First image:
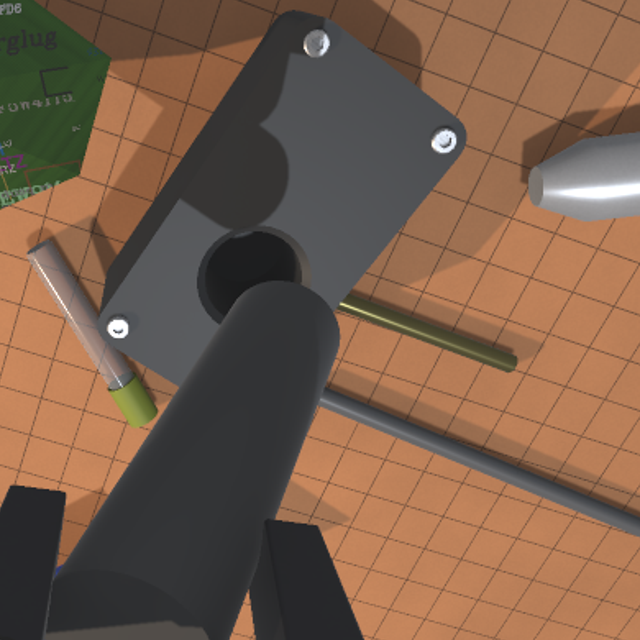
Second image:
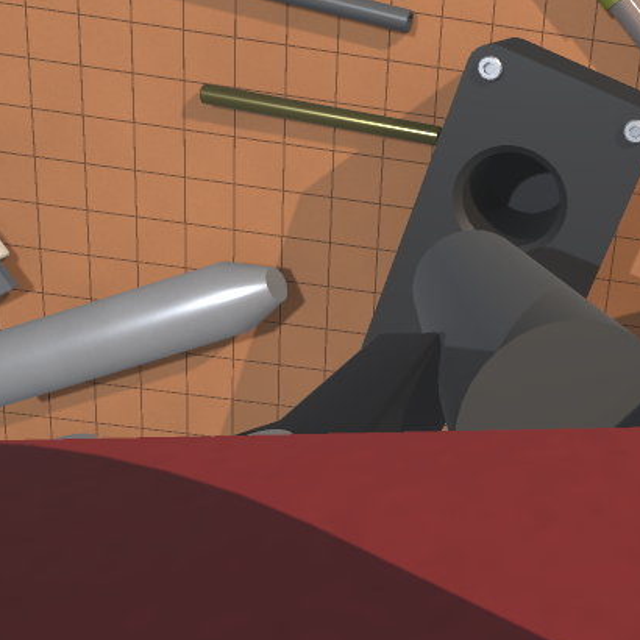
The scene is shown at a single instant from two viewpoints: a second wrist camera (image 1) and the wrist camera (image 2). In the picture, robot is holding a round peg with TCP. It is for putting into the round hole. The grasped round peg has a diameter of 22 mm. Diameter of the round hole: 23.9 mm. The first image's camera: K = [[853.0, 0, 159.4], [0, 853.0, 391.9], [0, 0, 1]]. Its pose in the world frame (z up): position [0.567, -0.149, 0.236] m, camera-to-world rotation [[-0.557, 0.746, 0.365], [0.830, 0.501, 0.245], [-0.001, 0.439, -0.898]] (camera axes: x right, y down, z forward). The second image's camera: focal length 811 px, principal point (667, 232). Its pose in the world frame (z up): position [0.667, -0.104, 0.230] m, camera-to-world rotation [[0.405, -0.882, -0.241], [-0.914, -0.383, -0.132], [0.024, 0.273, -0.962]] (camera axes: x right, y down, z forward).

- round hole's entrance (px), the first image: (254, 281)
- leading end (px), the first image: (282, 333)
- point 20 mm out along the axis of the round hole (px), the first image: (263, 310)
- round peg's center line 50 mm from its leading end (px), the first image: (205, 485)
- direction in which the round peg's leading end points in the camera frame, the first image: [0.34, -0.50, 0.80]
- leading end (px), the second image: (473, 287)
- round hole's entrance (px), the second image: (510, 201)
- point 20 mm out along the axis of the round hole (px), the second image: (495, 223)
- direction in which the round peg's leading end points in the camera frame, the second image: [-0.34, -0.11, 0.93]
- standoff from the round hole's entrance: 46.7 mm
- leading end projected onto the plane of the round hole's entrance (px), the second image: (512, 222)
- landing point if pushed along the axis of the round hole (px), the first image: (257, 260)

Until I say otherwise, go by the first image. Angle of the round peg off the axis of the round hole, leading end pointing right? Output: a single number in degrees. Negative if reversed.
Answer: 21

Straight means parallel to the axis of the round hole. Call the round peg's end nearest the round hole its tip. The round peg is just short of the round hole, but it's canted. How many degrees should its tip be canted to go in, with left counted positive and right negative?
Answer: +21°

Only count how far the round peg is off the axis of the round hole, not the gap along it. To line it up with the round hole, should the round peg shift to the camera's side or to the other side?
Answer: the other side

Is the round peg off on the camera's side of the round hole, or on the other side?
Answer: the camera's side

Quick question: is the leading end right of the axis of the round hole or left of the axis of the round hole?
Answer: right

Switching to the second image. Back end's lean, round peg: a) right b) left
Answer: a

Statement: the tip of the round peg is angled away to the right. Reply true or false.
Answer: false

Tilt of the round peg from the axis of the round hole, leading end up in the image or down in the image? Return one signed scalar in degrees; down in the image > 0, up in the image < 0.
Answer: 9

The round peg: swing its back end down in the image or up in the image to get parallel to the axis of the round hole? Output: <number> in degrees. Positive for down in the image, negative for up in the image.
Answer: 9
